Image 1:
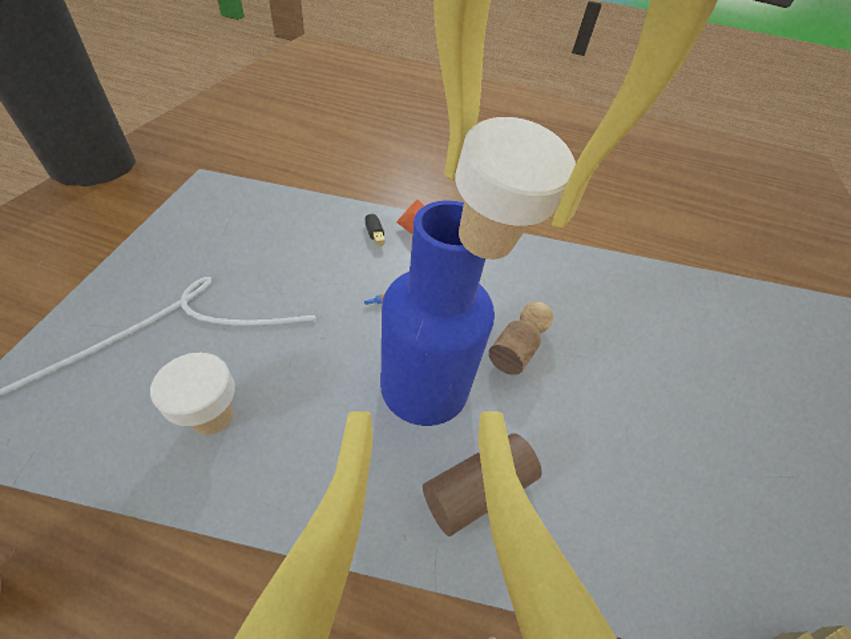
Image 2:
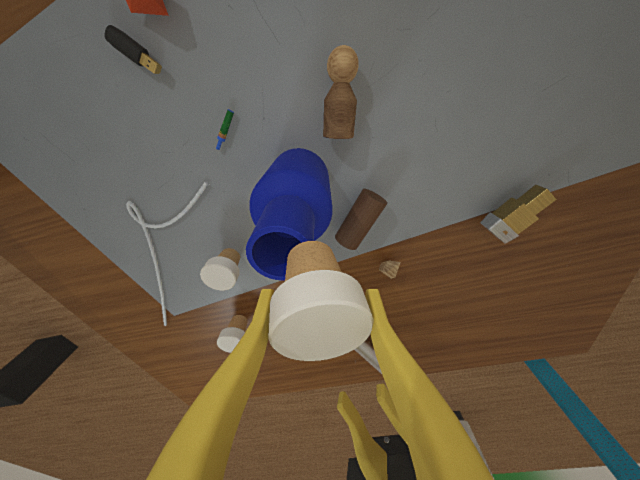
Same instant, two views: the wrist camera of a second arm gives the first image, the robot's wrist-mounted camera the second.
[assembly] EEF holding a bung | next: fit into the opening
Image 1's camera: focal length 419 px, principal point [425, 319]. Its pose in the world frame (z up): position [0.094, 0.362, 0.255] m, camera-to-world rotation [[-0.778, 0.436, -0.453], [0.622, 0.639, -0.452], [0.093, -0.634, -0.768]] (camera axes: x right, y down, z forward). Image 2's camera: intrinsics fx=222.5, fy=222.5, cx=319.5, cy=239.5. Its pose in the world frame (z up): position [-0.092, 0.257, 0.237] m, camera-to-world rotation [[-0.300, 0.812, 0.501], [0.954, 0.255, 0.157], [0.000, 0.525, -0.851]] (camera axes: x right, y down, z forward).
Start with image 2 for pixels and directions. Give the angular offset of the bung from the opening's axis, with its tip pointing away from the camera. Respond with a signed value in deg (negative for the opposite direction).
-4
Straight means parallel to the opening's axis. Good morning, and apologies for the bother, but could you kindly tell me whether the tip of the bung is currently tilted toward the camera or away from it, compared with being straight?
Toward
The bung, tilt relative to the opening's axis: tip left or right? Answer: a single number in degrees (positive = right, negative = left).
-9
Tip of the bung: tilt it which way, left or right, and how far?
9° to the right
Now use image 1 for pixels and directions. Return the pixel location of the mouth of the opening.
[453, 223]
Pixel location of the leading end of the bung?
[486, 236]
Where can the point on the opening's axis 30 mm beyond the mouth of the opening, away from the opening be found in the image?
[464, 161]
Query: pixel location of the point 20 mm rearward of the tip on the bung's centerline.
[500, 202]
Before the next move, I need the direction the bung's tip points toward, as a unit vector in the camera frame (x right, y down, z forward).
[-0.15, 0.50, 0.85]
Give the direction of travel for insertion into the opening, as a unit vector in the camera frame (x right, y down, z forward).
[-0.09, 0.63, 0.77]
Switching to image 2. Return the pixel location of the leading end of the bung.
[310, 259]
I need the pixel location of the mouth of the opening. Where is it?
[279, 255]
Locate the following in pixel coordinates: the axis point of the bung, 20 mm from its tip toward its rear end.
[315, 288]
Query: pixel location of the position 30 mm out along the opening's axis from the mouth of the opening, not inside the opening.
[268, 297]
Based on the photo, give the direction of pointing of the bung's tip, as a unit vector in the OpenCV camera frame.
[-0.14, -0.60, 0.79]
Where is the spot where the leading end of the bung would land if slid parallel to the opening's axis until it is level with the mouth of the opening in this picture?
[310, 256]
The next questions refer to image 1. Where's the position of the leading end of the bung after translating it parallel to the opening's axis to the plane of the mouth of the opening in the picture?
[485, 240]
